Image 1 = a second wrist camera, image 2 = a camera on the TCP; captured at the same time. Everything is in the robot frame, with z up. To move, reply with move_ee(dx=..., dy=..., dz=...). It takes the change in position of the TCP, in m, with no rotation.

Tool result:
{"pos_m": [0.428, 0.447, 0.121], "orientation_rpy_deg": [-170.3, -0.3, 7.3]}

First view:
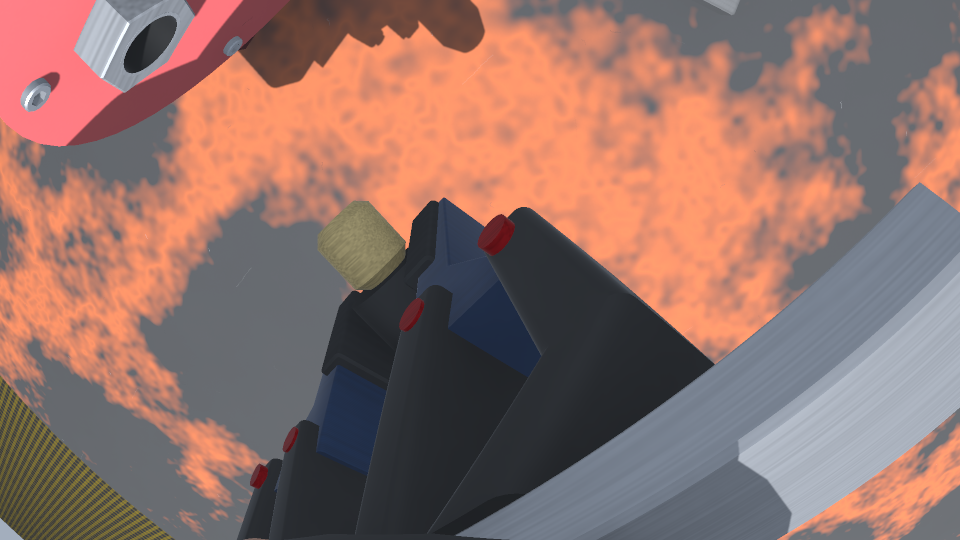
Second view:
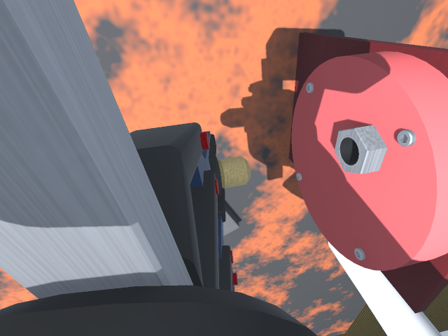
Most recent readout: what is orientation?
[-170.3, -0.3, 7.3]
